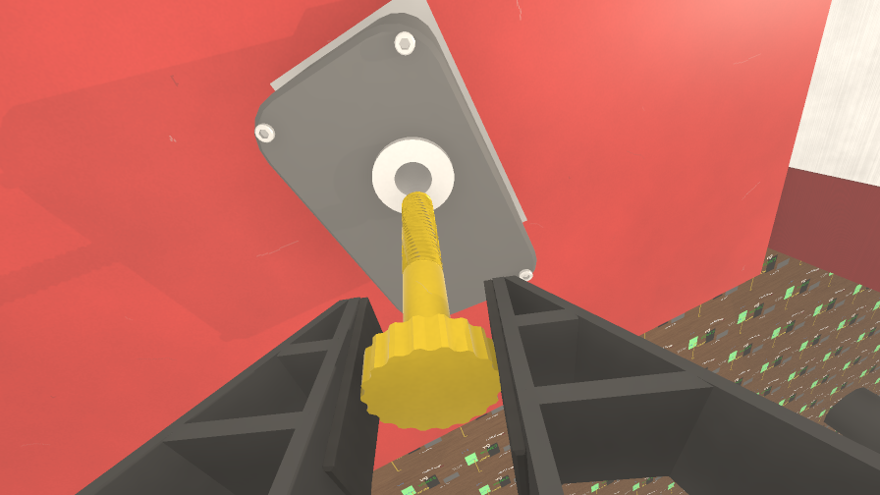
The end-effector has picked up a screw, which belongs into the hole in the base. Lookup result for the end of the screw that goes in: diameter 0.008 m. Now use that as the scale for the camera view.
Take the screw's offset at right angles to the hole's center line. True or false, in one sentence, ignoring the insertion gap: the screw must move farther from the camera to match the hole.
False, it must not move farther from the camera.

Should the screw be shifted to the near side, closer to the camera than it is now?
Yes

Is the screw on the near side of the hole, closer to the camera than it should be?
No

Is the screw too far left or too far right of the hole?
right

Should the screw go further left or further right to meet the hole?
left

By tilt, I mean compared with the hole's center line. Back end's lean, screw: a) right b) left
a

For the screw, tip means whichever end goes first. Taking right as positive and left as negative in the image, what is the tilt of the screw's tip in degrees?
-2.3°
